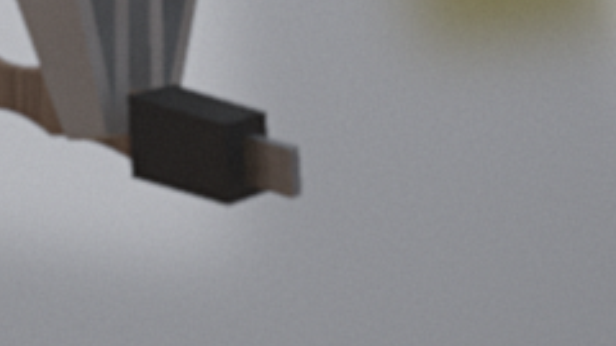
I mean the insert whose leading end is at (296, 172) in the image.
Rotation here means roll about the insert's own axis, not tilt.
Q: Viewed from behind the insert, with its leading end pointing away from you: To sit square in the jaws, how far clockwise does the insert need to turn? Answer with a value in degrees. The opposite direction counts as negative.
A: -12
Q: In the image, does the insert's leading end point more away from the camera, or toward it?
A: Toward
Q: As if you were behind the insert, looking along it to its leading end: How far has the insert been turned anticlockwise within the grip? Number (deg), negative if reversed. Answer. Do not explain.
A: -12
